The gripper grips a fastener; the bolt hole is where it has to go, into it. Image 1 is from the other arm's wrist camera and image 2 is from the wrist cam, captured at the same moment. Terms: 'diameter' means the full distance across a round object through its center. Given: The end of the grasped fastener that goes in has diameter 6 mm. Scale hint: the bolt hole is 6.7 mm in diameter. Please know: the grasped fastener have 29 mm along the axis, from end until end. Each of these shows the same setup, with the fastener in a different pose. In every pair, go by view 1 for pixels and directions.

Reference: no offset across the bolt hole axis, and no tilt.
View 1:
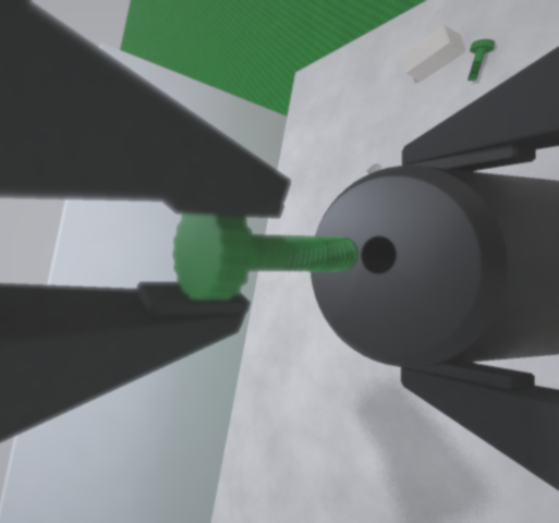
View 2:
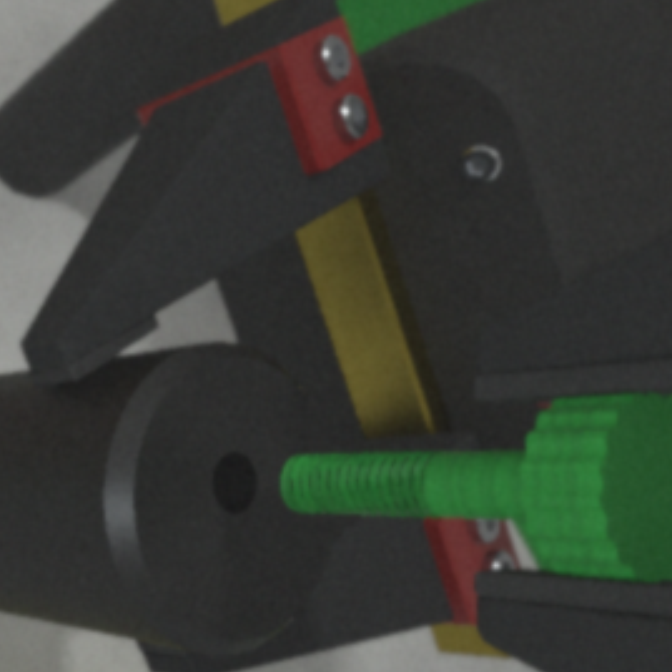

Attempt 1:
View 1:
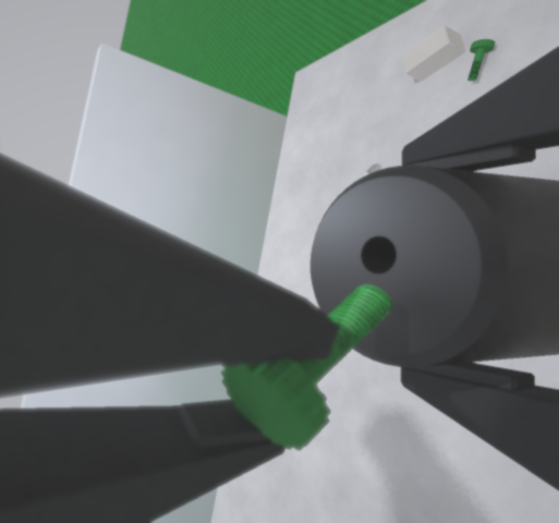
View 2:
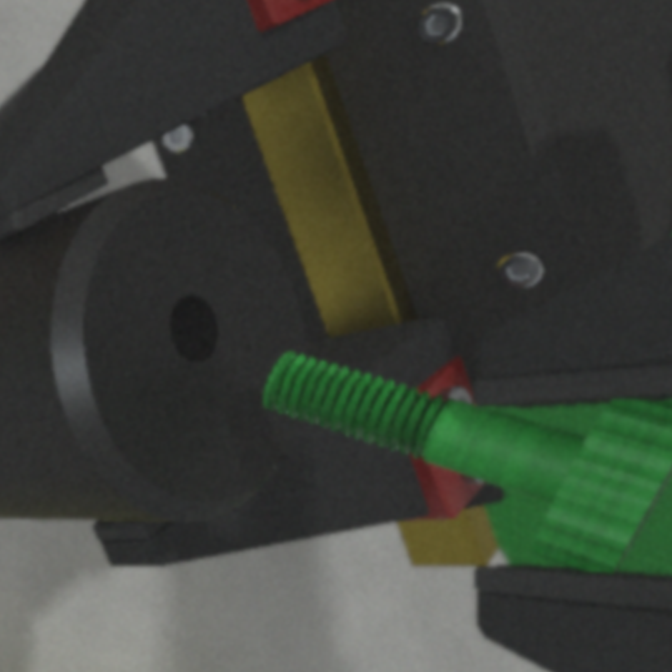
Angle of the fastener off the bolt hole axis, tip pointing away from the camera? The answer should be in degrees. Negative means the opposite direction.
5
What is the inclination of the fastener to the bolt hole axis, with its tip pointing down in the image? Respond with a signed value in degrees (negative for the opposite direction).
-31
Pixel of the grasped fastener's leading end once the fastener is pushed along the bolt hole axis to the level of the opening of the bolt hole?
(393, 298)
